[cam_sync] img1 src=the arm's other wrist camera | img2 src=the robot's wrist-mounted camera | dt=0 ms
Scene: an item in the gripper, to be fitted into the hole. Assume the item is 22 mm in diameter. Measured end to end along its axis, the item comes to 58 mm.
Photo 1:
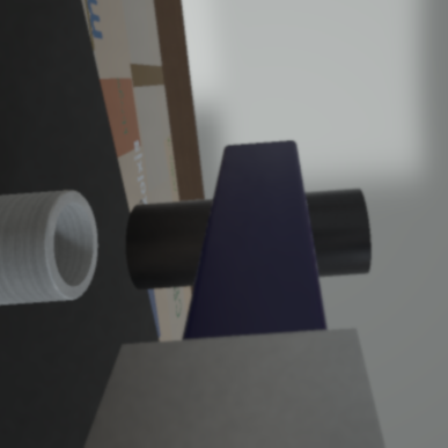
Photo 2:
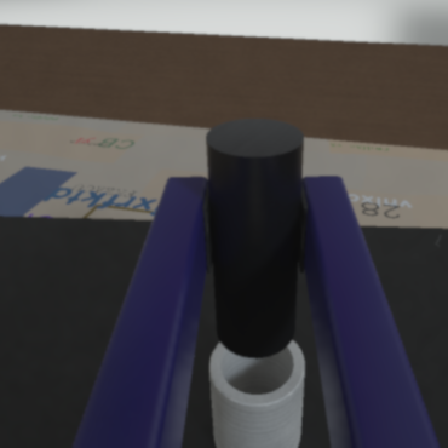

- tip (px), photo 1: (140, 246)
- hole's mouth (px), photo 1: (75, 243)
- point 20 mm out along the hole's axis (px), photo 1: (149, 238)
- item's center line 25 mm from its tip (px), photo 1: (236, 239)
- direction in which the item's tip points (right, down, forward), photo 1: [-1.00, 0.08, 0.02]
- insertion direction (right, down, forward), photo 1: [-1.00, 0.08, 0.02]
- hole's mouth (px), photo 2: (257, 362)
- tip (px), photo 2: (255, 326)
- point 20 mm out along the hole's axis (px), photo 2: (257, 312)
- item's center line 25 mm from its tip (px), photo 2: (255, 253)
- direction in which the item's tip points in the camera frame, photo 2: [0.00, 0.90, 0.44]
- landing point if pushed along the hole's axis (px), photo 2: (256, 373)
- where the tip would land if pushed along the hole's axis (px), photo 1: (68, 251)
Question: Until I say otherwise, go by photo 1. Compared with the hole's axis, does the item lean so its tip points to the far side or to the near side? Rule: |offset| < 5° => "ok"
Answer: ok
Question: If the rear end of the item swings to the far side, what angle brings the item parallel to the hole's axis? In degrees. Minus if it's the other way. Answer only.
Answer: 0
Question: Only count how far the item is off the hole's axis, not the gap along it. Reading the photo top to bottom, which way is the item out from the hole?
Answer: Toward the bottom
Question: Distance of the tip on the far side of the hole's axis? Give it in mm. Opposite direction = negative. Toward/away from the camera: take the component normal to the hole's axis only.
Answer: -4
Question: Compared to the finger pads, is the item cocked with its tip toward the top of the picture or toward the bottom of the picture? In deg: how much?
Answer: 0°
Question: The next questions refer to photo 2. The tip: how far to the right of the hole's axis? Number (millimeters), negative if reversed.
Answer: 0
